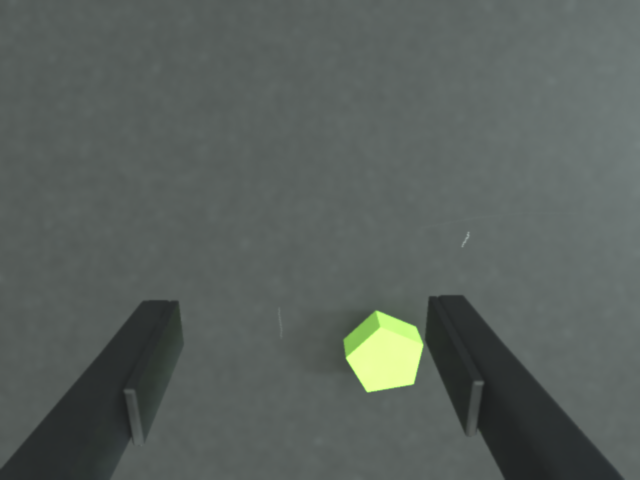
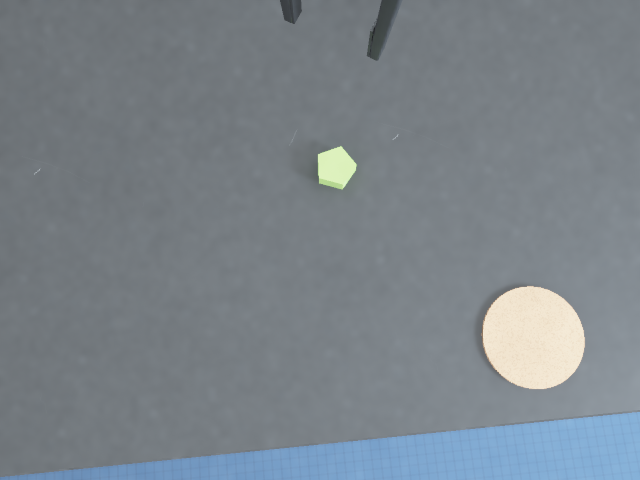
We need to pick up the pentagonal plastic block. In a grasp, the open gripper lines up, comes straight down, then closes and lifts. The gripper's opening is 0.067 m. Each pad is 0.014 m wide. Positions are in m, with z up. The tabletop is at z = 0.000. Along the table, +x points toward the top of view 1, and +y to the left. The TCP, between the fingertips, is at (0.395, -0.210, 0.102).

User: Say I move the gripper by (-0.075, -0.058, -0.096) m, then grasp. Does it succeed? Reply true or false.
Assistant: false

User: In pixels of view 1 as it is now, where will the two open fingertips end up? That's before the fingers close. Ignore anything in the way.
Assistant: (353, 348) and (480, 345)

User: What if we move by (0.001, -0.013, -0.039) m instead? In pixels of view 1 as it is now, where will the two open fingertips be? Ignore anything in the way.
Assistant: (245, 261) and (436, 258)

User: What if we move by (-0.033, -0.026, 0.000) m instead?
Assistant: (280, 416) and (501, 411)

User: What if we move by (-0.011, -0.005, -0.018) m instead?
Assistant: (214, 322) and (424, 318)

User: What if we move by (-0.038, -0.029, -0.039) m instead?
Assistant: (292, 354) and (468, 351)

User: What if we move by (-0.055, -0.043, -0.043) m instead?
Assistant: (328, 384) and (494, 381)

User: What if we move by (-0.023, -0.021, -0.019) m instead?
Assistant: (267, 352) and (469, 347)

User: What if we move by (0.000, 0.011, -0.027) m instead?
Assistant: (166, 279) and (372, 276)
